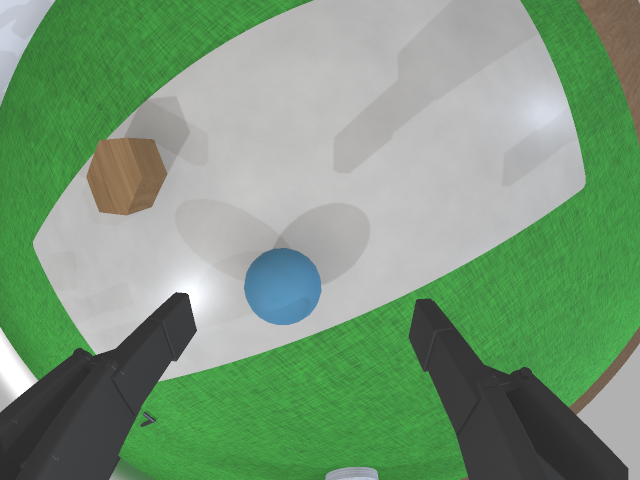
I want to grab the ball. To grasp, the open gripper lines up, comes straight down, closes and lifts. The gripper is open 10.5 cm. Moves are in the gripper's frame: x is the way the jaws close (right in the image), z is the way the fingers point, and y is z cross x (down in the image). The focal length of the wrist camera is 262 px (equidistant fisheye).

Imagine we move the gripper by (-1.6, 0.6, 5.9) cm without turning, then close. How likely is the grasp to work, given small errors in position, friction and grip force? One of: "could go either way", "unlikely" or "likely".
likely
